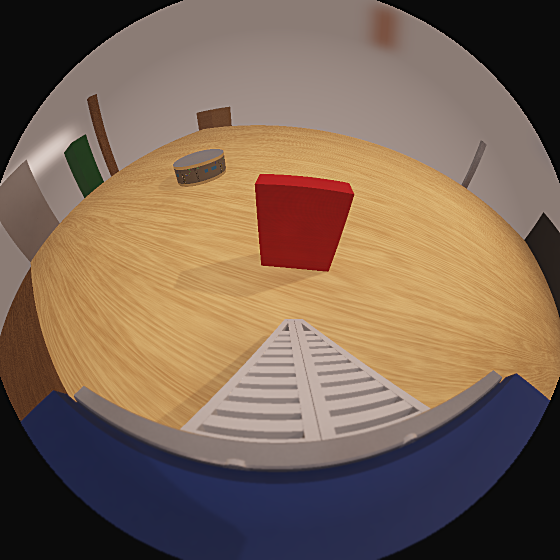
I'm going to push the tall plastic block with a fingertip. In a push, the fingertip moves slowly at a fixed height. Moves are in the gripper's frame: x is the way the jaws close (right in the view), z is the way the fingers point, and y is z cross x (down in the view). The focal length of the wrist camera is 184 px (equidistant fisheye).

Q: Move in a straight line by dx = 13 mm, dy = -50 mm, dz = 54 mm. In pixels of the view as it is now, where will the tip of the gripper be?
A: (305, 236)

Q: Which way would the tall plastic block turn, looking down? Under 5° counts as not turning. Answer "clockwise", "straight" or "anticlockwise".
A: anticlockwise

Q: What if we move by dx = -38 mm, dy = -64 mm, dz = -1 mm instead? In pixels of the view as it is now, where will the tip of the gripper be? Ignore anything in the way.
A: (223, 207)

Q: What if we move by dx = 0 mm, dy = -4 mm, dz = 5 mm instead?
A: (293, 313)
